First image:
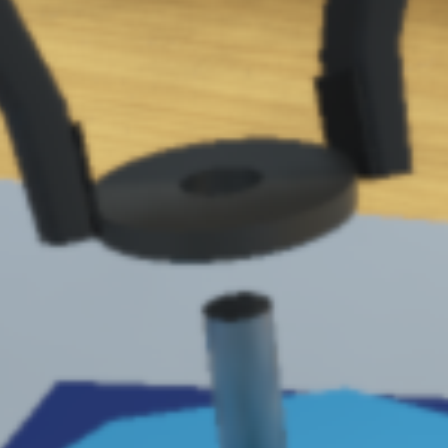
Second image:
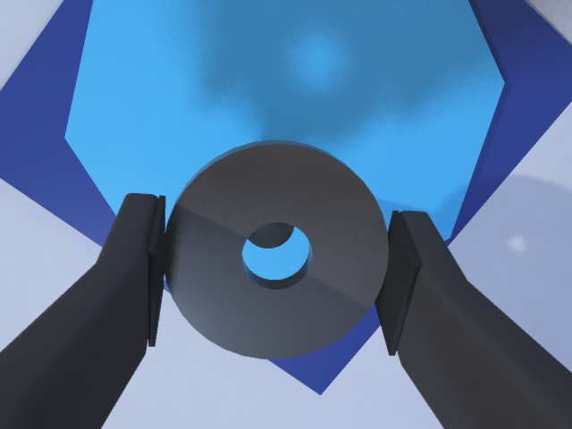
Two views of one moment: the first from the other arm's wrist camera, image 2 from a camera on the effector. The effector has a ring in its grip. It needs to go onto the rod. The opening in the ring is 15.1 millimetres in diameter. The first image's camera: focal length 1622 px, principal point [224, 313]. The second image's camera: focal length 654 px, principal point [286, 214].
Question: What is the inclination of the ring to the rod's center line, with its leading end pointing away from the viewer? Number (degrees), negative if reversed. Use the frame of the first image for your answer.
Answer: -0.6
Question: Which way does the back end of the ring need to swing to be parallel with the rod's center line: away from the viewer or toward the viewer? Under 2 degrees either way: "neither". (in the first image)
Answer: neither
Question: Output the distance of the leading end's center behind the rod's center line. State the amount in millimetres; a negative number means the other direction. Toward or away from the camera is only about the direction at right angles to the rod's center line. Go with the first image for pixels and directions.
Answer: 0.5
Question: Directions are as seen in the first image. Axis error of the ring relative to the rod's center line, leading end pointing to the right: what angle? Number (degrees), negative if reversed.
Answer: -0.3
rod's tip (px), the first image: [237, 306]
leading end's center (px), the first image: [224, 211]
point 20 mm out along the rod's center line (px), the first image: [225, 205]
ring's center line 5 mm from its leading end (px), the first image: [221, 185]
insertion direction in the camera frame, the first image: [0.11, 0.90, 0.41]
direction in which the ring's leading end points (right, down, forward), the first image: [0.10, 0.91, 0.41]
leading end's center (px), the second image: [275, 248]
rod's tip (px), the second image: [268, 223]
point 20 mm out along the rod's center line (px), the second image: [275, 247]
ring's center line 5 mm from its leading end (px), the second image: [277, 255]
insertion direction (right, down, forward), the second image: [-0.10, -0.25, 0.96]
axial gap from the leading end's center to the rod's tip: 18.7 mm
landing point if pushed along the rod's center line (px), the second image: [269, 225]
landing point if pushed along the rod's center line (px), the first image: [235, 305]
